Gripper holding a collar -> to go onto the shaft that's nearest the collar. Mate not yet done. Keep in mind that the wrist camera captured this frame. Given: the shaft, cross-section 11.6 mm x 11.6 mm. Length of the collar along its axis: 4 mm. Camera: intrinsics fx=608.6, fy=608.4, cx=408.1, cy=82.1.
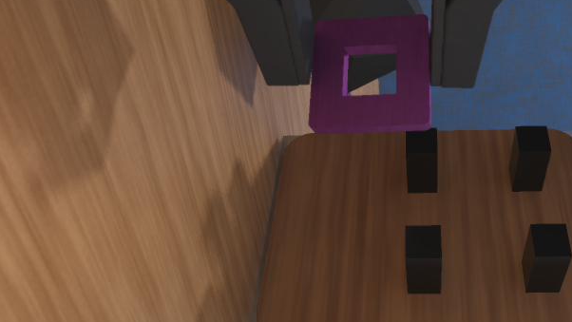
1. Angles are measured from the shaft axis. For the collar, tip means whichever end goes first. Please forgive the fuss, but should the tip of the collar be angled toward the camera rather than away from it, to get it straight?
Yes

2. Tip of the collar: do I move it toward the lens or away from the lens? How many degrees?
Toward the lens, 20°

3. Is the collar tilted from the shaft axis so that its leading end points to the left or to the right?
right

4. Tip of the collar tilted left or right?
Right

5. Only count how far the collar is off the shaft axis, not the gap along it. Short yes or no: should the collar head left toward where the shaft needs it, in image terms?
No

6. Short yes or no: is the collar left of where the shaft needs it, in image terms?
Yes

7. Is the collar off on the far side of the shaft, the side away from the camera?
Yes

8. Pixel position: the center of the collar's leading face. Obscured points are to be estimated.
(373, 77)

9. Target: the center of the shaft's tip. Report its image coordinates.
(423, 241)

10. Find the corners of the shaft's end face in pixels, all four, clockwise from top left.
(405, 225), (440, 225), (441, 258), (405, 258)

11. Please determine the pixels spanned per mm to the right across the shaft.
3.1

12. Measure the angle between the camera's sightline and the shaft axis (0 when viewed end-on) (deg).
28

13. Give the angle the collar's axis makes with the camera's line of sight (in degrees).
25

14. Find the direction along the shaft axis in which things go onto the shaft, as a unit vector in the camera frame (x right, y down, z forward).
[0.03, 0.68, 0.73]

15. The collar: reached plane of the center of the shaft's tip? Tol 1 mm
no

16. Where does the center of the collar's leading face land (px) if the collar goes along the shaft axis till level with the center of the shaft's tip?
(389, 240)

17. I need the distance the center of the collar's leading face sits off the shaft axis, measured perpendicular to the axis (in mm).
10.8
